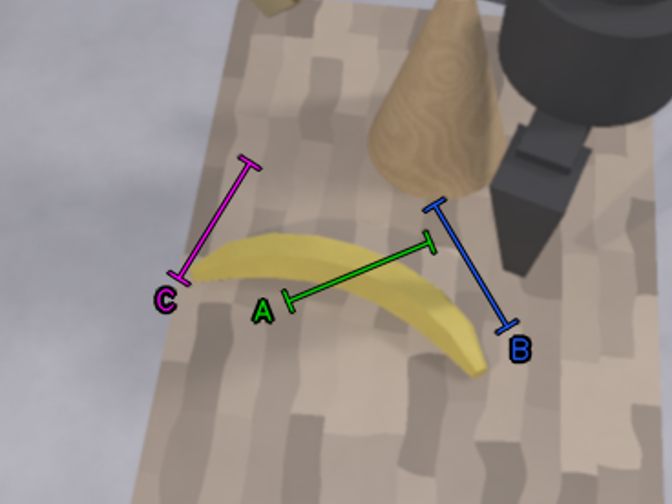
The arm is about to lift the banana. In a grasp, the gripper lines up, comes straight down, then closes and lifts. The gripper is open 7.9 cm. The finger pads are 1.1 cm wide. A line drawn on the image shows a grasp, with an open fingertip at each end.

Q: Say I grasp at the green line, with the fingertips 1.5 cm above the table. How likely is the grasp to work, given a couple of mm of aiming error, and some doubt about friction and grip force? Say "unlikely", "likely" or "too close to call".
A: unlikely
